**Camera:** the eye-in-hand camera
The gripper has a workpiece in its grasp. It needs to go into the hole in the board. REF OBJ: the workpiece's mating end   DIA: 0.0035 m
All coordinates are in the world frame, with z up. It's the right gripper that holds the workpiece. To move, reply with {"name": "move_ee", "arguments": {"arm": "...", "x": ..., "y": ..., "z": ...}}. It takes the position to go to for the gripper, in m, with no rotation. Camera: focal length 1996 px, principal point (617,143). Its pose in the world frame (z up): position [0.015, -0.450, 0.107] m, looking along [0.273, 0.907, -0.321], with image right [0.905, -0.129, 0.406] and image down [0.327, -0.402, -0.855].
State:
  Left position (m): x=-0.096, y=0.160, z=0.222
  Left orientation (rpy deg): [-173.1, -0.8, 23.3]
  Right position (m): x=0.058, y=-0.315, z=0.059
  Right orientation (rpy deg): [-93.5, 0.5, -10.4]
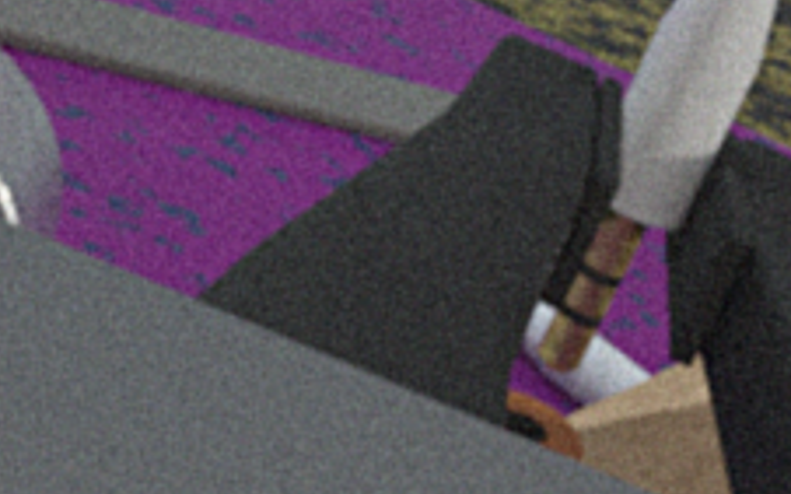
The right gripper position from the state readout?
x=0.058, y=-0.315, z=0.059
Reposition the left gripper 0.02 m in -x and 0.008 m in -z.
{"name": "move_ee", "arguments": {"arm": "left", "x": -0.116, "y": 0.160, "z": 0.214}}
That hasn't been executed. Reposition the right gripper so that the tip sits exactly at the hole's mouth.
{"name": "move_ee", "arguments": {"arm": "right", "x": 0.057, "y": -0.317, "z": 0.054}}
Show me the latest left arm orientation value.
[-173.1, -0.8, 23.3]
